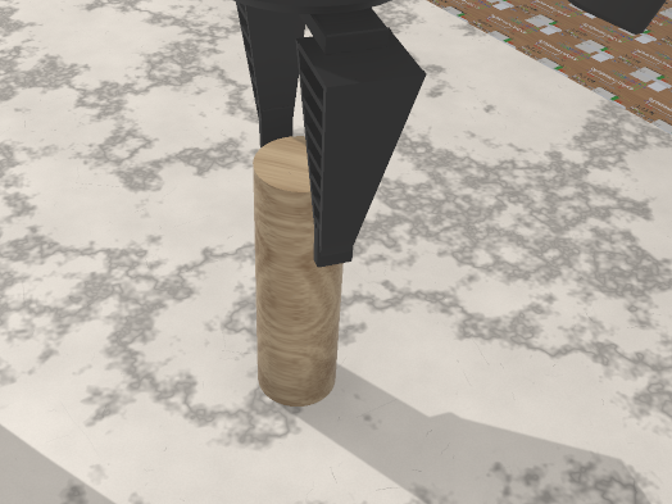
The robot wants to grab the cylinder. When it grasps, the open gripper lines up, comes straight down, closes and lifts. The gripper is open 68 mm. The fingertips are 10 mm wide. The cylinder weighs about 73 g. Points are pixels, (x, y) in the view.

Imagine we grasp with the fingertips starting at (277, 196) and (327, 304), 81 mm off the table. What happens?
It's held firmly, and lifts cleanly.
